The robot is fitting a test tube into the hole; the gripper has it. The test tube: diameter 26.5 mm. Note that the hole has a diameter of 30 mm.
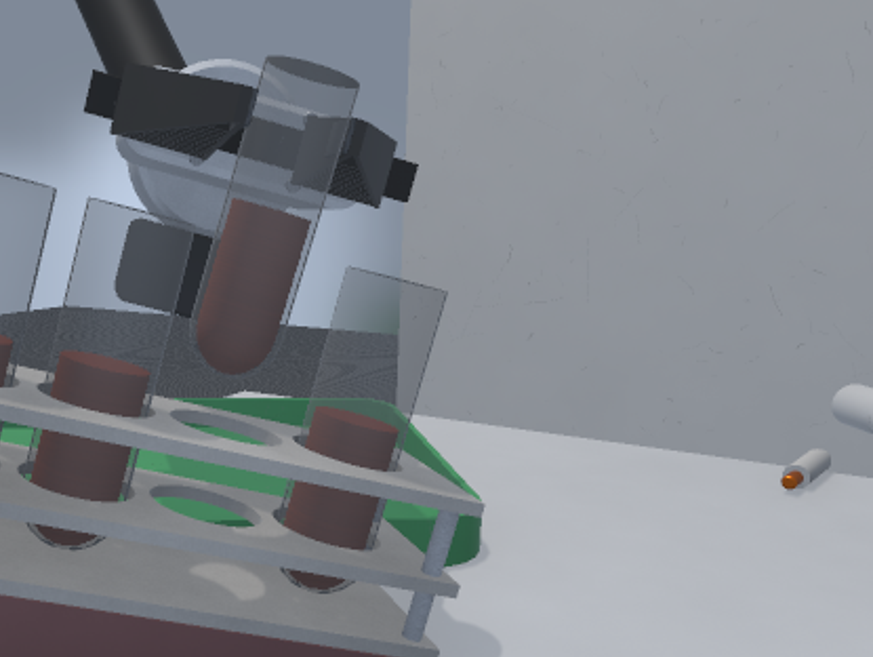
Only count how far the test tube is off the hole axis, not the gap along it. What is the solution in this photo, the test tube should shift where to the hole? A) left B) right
B
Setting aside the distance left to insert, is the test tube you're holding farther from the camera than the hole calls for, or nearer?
Farther
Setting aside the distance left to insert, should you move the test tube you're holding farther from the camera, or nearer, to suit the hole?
Nearer
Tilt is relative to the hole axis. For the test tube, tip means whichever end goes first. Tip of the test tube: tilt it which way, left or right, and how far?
2° to the right
